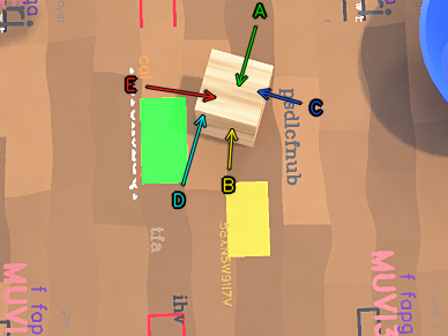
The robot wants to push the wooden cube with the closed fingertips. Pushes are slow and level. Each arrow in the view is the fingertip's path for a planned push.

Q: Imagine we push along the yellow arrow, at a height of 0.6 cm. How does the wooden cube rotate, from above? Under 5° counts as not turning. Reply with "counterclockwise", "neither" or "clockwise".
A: neither
